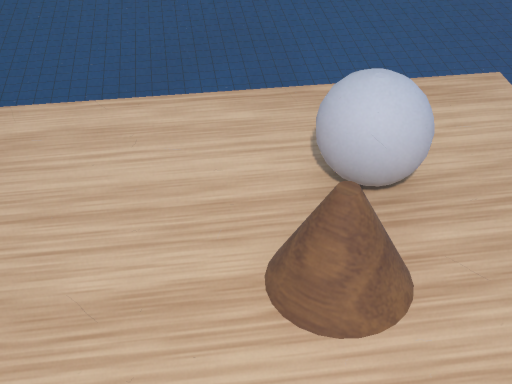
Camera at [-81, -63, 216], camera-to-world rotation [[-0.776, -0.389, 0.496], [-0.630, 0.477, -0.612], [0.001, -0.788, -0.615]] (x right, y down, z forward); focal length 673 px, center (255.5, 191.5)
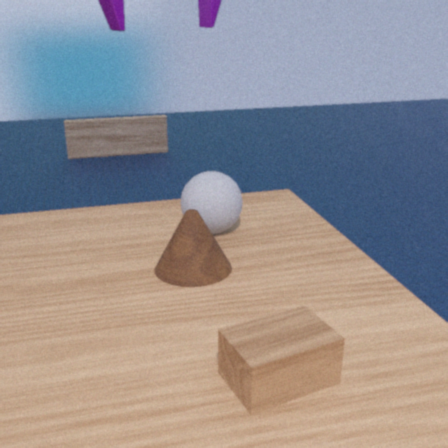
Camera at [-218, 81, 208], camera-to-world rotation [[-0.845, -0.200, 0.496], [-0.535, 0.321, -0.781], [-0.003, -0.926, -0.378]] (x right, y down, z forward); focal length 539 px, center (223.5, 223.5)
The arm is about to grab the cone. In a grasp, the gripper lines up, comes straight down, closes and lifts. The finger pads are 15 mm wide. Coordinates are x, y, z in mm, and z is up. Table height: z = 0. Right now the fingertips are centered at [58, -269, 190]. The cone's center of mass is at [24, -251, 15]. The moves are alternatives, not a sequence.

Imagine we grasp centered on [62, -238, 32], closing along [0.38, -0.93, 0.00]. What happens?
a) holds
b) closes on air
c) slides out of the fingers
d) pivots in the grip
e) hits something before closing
b

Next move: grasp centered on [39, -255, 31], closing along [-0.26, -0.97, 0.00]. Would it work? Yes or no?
No
